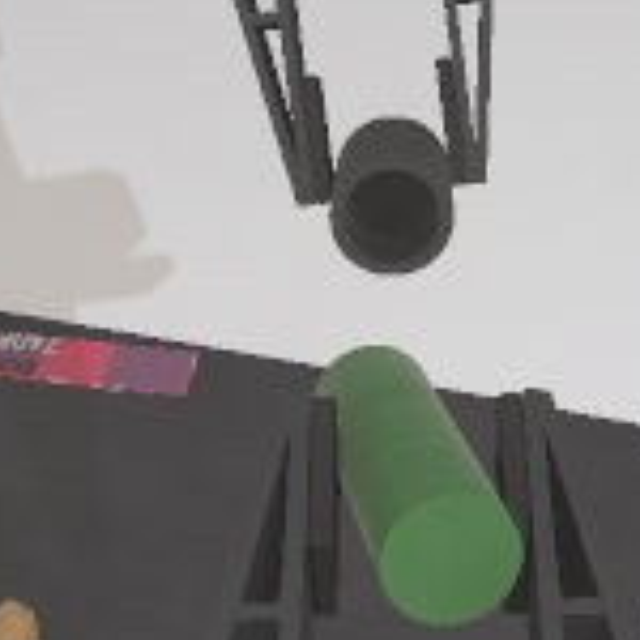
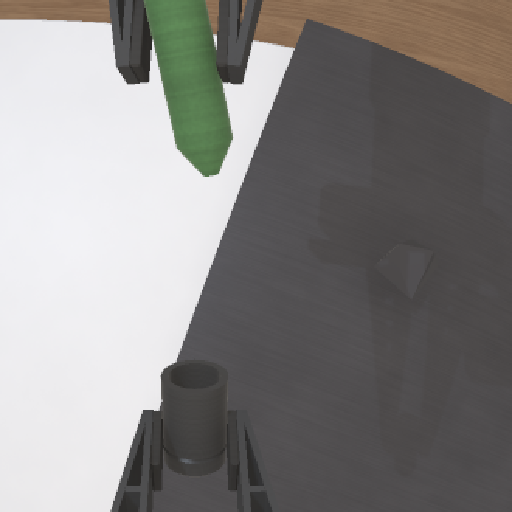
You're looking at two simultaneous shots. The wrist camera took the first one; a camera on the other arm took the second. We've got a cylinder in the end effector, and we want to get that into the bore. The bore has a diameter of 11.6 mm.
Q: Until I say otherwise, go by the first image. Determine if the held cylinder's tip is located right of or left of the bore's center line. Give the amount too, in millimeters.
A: 2.6 mm left
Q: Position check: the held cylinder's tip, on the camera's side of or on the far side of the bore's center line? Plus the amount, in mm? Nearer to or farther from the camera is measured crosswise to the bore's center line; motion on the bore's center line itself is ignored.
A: 4.1 mm to the far side
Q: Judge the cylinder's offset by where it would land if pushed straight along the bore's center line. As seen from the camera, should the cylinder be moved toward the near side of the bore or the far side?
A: near
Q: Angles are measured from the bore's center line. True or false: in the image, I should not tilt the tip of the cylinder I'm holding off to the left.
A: True
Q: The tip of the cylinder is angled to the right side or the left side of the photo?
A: It is angled to the left side.
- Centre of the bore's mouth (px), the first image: (391, 216)
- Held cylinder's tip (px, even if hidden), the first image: (359, 376)
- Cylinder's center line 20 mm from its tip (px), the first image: (399, 455)
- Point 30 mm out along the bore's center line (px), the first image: (389, 292)
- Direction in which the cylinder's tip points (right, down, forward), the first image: [-0.20, -0.41, 0.89]
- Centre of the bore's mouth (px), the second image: (194, 375)
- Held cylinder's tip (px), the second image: (211, 174)
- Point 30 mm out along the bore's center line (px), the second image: (194, 247)
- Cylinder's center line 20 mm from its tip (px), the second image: (191, 78)
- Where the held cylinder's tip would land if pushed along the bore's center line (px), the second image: (209, 367)
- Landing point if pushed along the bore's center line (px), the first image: (368, 248)
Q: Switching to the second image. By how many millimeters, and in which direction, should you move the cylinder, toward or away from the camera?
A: 3.6 mm toward the camera
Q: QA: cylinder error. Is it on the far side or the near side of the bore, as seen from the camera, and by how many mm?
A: Far side, 3.6 mm
